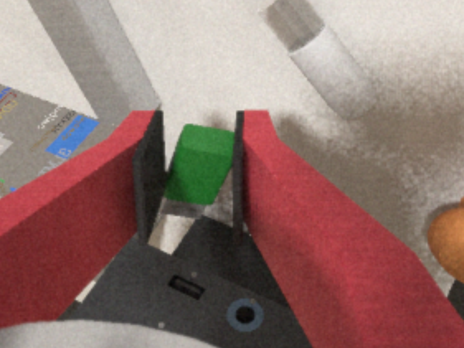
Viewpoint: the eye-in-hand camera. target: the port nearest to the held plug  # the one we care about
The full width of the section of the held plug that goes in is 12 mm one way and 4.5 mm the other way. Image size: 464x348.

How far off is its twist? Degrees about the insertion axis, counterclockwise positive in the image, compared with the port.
+26

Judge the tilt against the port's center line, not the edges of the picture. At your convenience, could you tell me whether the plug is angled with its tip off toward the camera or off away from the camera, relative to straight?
Away

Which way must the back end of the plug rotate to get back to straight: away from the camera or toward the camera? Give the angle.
Away from the camera, 12°

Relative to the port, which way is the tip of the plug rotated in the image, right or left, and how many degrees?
Left, 14 degrees

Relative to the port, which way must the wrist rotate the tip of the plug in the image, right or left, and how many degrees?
Right, 14 degrees

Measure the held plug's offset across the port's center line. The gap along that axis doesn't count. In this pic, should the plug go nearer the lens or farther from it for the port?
Nearer

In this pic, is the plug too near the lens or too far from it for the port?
Too far

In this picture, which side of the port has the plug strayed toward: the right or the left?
It has strayed toward the right.
